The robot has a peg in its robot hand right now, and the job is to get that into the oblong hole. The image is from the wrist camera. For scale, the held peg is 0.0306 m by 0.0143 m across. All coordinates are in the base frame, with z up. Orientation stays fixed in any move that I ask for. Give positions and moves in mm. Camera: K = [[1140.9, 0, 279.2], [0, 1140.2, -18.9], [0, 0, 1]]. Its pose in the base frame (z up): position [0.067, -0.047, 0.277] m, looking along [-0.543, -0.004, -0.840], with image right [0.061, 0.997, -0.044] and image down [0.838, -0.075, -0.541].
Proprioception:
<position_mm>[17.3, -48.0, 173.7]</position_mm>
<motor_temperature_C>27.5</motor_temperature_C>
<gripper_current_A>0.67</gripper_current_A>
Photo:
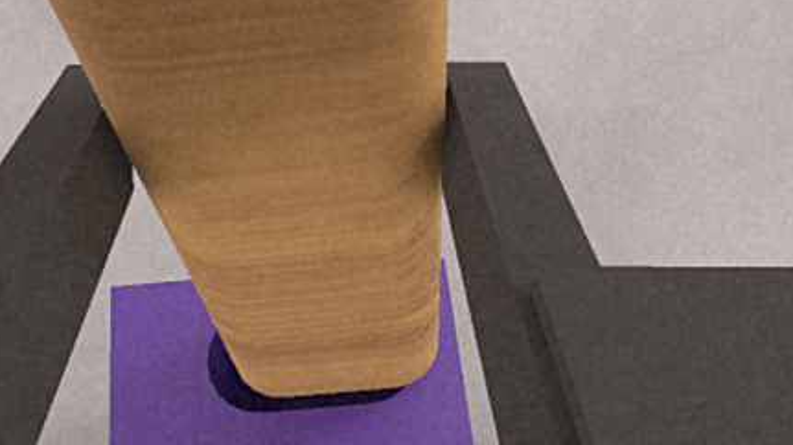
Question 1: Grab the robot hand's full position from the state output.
[17.3, -48.0, 173.7]
